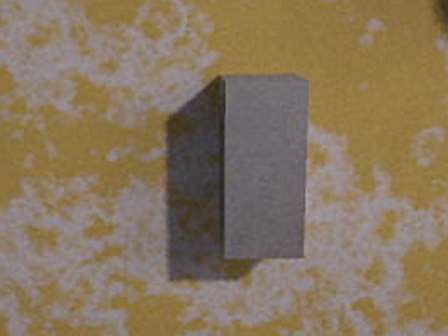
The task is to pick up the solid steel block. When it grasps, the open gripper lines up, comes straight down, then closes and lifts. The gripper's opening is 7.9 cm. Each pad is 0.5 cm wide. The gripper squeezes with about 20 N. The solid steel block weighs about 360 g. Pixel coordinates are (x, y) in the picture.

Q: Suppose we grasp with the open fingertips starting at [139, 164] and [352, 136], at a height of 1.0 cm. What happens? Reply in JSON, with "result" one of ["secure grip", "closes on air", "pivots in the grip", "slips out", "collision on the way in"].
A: {"result": "secure grip"}
